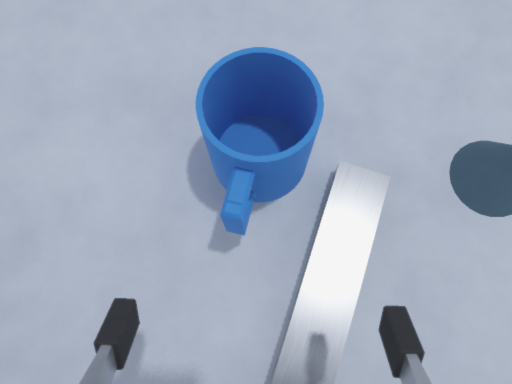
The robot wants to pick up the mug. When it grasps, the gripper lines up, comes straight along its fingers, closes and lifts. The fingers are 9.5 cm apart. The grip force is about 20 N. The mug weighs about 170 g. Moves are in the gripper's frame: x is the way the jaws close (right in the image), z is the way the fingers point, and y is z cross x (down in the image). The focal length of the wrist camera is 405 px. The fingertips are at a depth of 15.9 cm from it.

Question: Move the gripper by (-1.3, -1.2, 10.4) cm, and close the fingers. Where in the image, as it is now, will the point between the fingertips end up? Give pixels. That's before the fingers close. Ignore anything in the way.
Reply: (240, 170)

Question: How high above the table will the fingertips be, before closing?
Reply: 4.2 cm

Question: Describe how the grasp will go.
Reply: It's held firmly, and lifts cleanly.

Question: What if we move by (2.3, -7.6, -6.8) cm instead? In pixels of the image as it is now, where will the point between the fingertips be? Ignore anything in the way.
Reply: (410, 285)

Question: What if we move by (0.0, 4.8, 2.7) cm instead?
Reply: (258, 343)
